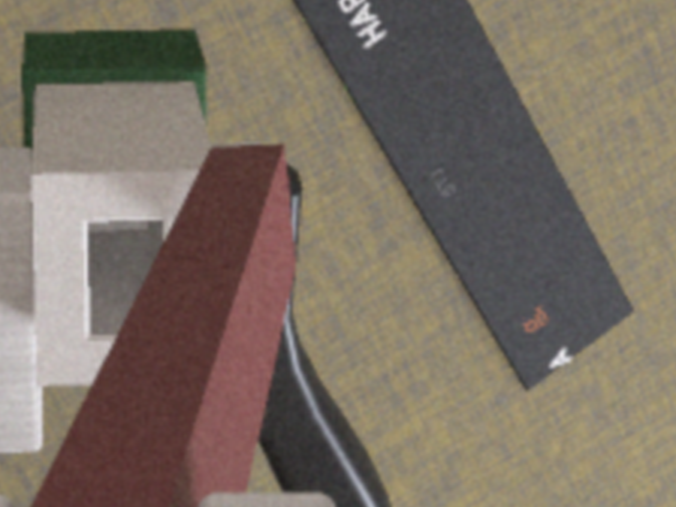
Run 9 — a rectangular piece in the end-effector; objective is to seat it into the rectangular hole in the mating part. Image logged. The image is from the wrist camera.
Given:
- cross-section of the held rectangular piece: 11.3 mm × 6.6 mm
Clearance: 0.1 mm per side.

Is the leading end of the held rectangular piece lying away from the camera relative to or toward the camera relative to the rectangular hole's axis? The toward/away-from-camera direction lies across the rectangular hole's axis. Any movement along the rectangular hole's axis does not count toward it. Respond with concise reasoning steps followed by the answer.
Tip at (253, 206), rectangular hole at (125, 280)
Gap along the axis ≈ 1.8 mm
Pushed straight in, it lands at (250, 197)
Its miss has a component of 56.5 px toward the camera
Scale that way ≈ 9.91 px/mm
Offset = 56.5 / 9.91 = 5.7 mm
Answer: toward

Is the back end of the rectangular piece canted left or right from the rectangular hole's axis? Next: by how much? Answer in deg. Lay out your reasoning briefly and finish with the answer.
Tip at (253, 206)
30 mm back along its center line: (201, 358)
If it were straight, that would be at (318, 411)
The difference has a component of 104.3 px left
At about 14.9 px/mm, that's 104.3 / 14.9 = 7.0 mm
Its back end leans asin(7.0 / 30) = 13° that way, so its tip points right
Answer: left, 13°

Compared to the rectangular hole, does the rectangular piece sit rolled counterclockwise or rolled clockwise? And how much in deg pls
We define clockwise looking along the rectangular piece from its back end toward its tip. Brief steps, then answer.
Across its tip, its midline runs from (217, 207) to (290, 205)
Matched to the rectangular hole, that would run from (216, 203) to (290, 209)
So it's rolled about 7° counterclockwise
Answer: counterclockwise, 7°

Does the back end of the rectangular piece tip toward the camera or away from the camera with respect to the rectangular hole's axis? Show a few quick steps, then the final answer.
Tip at (253, 206)
30 mm back along its center line: (201, 358)
If it were straight, that would be at (318, 411)
The difference has a component of 63.7 px toward the camera
At about 13.02 px/mm, that's 63.7 / 13.02 = 4.9 mm
Its back end leans asin(4.9 / 30) = 9° that way, so its tip points away from the camera
Answer: toward

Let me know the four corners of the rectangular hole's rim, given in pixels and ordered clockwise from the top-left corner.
(87, 223), (163, 221), (162, 335), (88, 337)

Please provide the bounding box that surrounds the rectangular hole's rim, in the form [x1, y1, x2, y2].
[87, 221, 163, 337]

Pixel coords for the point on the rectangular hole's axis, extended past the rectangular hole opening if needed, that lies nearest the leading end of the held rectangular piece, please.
(126, 290)
